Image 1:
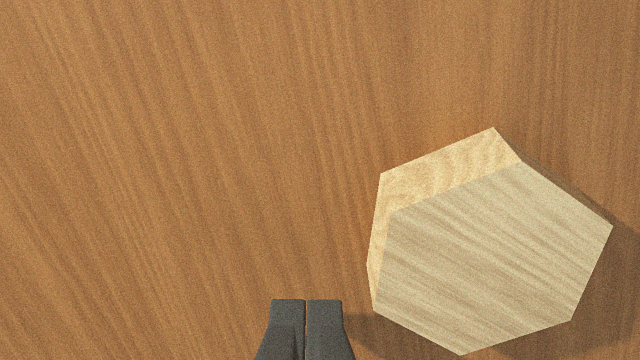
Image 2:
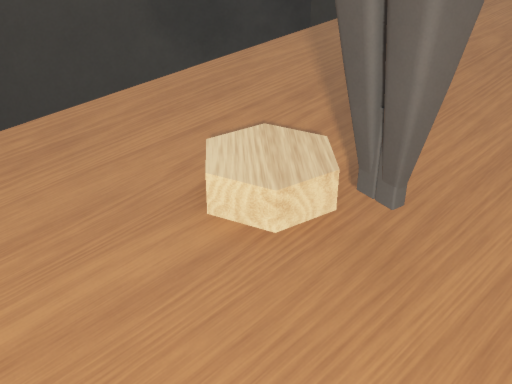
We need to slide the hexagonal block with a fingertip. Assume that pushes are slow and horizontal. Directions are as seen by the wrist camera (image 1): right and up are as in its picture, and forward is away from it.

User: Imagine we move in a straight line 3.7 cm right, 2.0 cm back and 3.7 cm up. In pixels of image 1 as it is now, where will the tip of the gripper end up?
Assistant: (450, 181)

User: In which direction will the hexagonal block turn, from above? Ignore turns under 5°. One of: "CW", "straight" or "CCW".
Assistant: CW

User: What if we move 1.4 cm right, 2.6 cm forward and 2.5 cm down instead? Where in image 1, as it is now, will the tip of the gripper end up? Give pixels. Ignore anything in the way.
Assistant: (348, 358)

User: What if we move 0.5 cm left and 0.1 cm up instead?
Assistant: (289, 304)

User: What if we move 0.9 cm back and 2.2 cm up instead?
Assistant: (305, 234)

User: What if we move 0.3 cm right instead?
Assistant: (315, 307)
